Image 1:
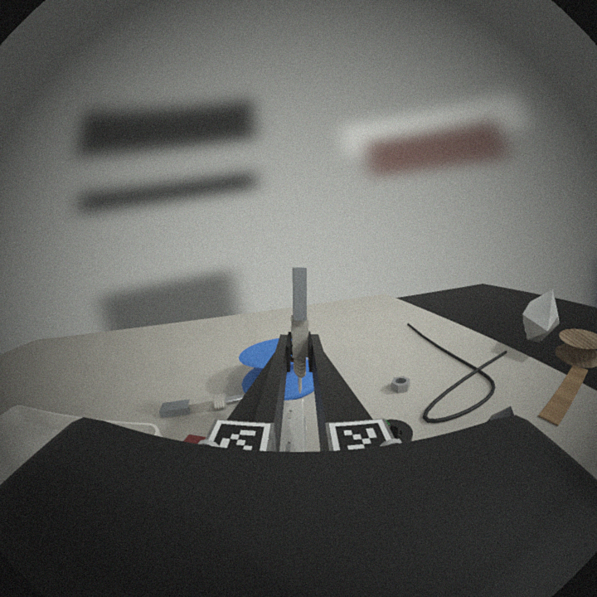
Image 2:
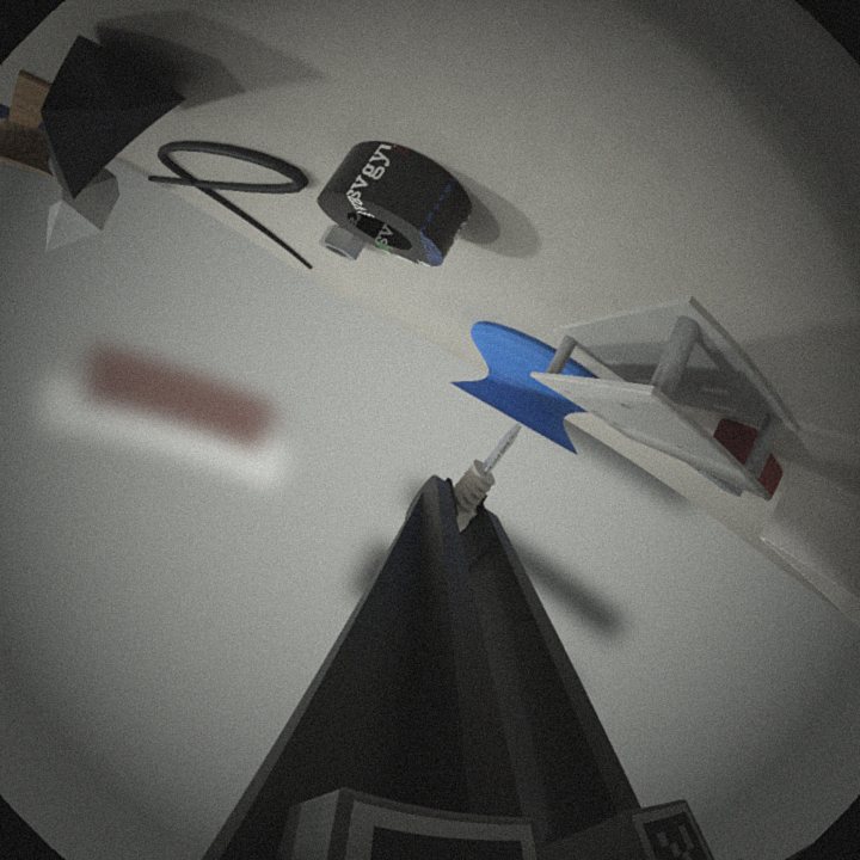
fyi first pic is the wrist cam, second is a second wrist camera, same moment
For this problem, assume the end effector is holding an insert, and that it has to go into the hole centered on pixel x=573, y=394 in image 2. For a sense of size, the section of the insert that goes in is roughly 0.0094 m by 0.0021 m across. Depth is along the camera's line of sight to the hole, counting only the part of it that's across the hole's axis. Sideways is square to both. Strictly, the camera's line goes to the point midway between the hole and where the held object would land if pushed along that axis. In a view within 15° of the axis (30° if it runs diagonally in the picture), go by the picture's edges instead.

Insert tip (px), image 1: (299, 391)
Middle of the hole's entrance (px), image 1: (289, 414)
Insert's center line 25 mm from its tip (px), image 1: (299, 360)
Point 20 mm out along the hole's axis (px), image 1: (285, 391)
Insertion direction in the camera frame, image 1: [0.14, 0.98, 0.16]
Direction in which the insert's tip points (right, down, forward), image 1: [0.01, 0.99, 0.16]
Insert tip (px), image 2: (519, 424)
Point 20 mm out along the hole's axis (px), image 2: (541, 450)
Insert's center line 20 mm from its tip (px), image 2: (480, 475)
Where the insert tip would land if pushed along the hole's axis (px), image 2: (544, 378)
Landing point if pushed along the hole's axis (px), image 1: (302, 410)

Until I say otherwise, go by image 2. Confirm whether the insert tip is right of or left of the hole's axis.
Left

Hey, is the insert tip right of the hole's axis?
No

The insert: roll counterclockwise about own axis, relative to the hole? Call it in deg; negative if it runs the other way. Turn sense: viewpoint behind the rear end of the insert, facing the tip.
6

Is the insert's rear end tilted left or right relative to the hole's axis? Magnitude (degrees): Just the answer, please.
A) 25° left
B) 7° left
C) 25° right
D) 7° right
B
